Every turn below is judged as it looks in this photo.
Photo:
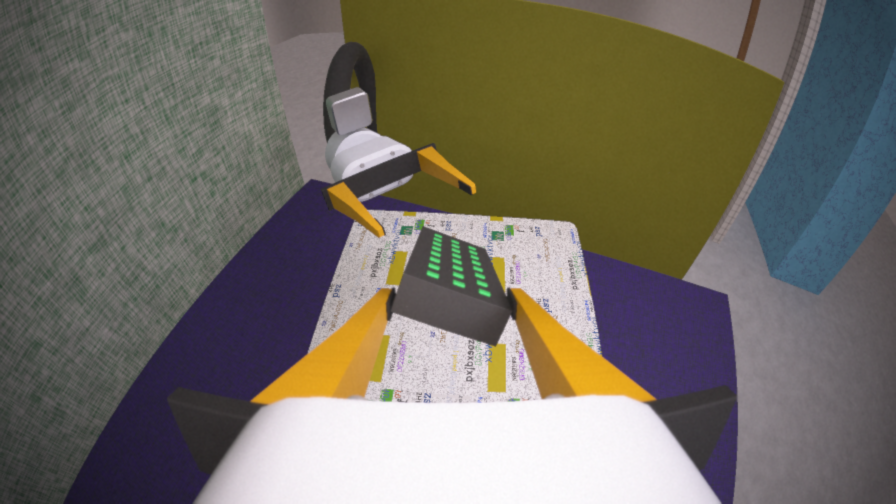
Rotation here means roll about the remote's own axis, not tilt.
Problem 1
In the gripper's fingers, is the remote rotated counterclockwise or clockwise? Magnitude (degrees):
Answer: Clockwise, 20°
